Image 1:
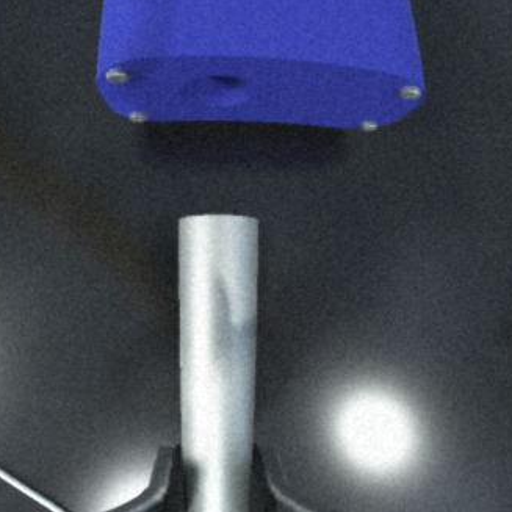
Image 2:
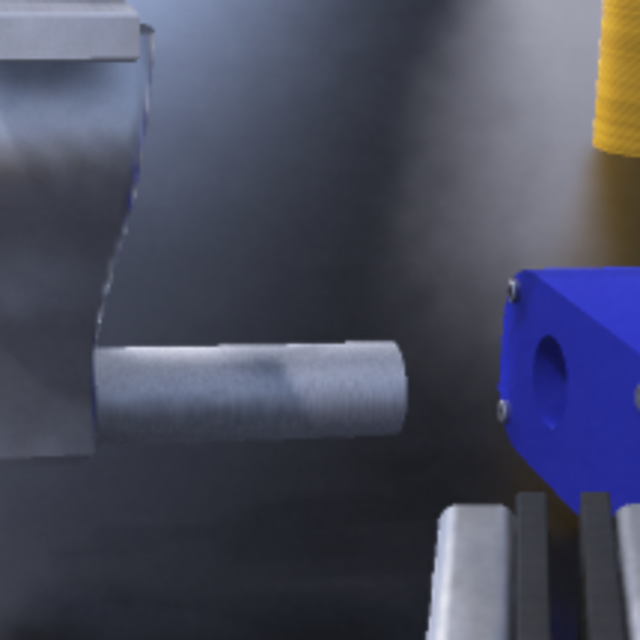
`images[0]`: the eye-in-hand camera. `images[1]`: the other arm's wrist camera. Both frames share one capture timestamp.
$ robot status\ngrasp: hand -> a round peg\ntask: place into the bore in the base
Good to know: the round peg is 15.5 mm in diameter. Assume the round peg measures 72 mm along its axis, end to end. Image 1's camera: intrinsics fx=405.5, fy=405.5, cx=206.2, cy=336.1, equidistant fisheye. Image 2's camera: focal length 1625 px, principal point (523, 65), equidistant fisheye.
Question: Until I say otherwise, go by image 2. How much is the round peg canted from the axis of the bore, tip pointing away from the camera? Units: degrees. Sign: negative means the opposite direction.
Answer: 0

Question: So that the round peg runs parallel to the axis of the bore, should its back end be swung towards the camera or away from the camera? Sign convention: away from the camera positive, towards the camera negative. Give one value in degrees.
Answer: 0
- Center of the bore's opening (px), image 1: (217, 91)
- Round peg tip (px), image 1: (218, 219)
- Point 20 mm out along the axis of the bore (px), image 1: (218, 181)
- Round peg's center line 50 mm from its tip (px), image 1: (217, 454)
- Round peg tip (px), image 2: (393, 388)
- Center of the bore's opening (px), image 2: (549, 381)
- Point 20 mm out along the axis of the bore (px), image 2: (438, 386)
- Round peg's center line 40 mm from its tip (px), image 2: (151, 395)
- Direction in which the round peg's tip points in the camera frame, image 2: [0.93, 0.02, 0.36]
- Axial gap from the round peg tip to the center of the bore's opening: 27.8 mm
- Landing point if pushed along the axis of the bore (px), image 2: (549, 381)
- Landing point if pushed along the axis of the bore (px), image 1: (217, 91)
